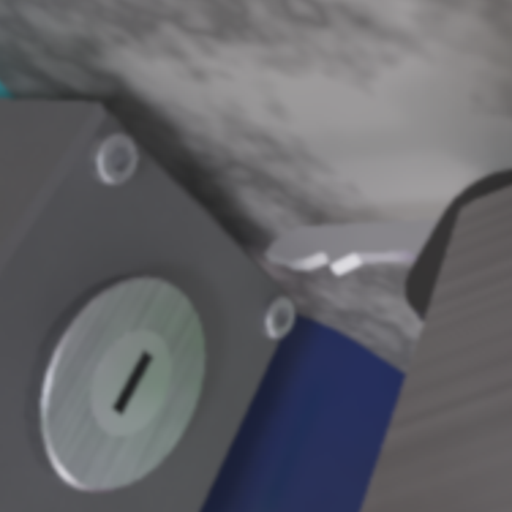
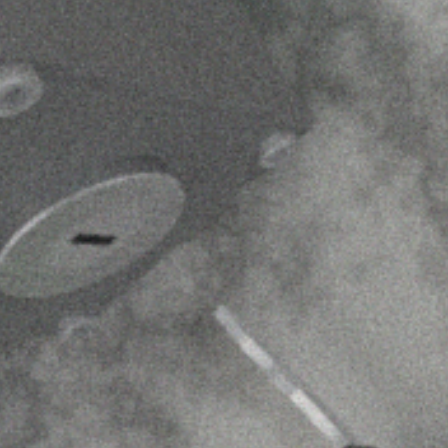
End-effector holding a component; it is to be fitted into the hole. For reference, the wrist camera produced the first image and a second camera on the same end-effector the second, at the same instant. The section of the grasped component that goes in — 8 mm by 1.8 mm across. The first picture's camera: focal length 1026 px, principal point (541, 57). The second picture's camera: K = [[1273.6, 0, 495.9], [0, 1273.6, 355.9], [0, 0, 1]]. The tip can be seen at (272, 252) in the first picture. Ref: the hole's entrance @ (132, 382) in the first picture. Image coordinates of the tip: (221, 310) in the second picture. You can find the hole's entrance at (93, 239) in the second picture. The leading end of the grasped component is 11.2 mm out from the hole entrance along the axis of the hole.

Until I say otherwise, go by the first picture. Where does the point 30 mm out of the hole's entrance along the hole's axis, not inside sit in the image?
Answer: (310, 416)
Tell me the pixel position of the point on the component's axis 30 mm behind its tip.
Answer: (429, 246)
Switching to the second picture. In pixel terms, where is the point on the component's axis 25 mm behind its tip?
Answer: (328, 424)
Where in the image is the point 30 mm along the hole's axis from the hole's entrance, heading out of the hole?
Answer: (202, 420)
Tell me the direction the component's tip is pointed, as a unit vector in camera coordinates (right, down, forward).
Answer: [-0.69, -0.69, 0.24]
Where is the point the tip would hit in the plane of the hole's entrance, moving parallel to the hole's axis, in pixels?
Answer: (184, 251)
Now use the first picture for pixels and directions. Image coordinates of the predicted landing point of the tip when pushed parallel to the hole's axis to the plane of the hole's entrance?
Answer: (213, 245)
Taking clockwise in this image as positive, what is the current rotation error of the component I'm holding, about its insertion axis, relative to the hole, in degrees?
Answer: +11°
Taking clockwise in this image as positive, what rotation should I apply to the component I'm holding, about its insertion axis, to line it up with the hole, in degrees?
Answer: -11°
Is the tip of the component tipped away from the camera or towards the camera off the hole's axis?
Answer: Away
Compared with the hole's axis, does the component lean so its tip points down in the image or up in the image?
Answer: Down
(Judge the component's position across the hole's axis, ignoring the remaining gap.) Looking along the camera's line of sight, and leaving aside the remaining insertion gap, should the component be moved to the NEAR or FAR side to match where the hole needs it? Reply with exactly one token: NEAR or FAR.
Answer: NEAR
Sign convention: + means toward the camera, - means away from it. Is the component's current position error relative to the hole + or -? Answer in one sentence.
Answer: The error is -.
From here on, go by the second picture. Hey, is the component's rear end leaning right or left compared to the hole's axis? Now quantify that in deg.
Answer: Right, 10°
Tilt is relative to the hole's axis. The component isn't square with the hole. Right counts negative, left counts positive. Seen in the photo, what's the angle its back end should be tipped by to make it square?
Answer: 10°
